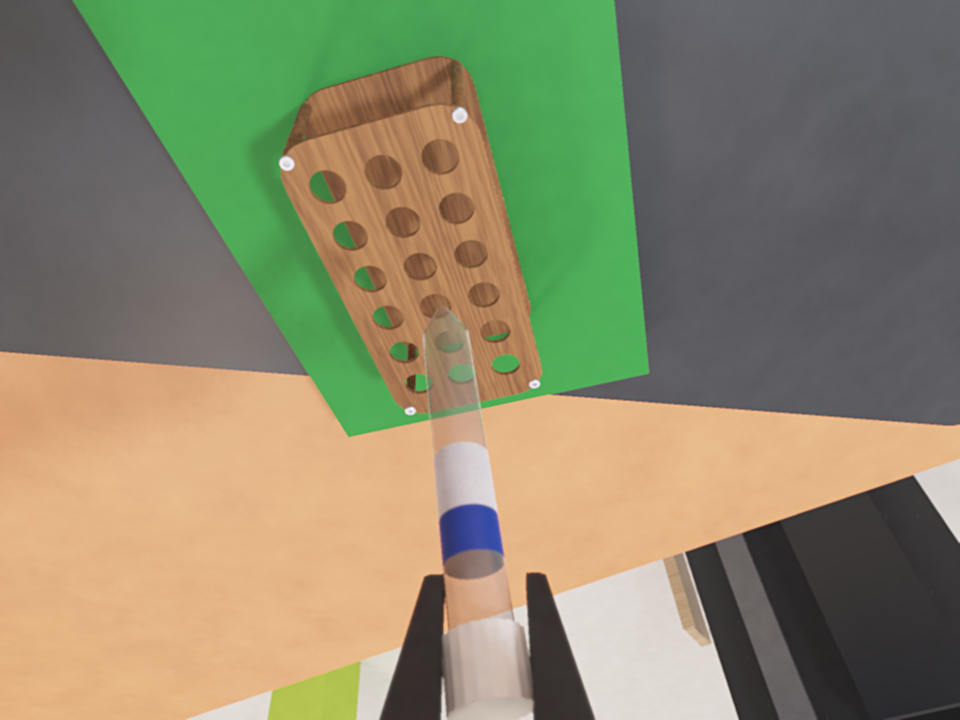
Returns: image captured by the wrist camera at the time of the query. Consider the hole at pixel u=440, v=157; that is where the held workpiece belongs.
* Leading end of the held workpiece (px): (442, 310)
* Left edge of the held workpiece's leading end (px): (437, 310)
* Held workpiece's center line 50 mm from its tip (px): (459, 447)
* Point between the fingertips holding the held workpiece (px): (485, 578)
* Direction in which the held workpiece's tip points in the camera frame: [-0.12, -0.71, 0.69]
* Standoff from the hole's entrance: 74.4 mm
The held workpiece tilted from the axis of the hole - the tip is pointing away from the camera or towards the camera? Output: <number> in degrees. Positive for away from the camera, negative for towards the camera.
-2.0
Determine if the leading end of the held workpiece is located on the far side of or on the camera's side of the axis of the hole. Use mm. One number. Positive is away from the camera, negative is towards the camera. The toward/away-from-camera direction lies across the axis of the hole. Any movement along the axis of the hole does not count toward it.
11.5
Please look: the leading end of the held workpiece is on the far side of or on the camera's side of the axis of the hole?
Far side
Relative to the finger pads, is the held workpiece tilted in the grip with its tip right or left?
Left
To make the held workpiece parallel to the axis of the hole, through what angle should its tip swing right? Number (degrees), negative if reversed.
3.8
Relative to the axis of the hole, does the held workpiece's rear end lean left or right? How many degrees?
Right, 3.8°
